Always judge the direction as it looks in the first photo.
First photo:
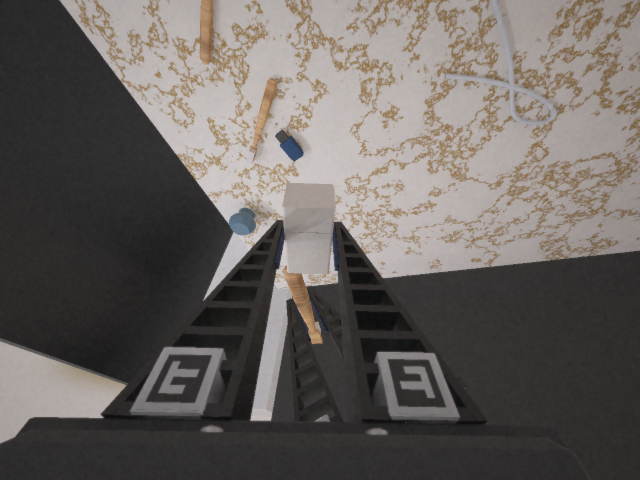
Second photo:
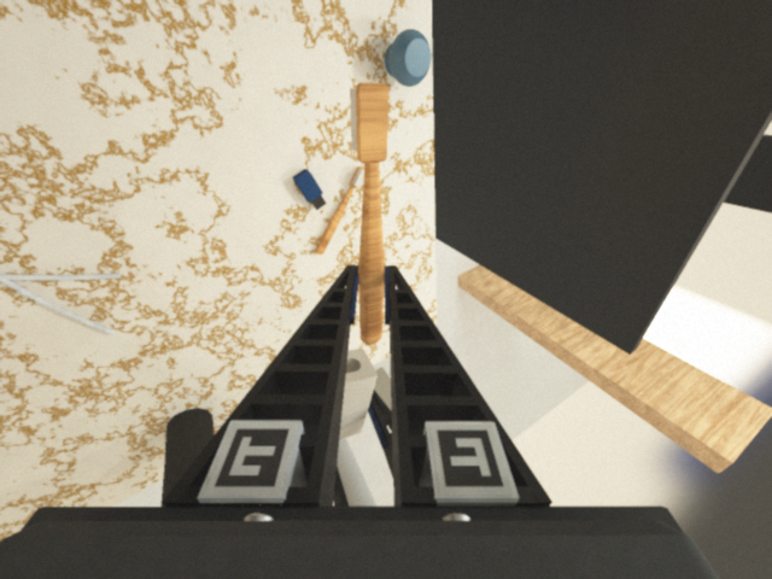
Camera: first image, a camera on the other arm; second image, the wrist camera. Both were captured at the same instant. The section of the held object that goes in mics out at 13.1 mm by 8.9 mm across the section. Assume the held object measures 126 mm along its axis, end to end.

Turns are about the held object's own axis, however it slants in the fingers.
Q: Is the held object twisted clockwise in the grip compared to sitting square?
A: Yes
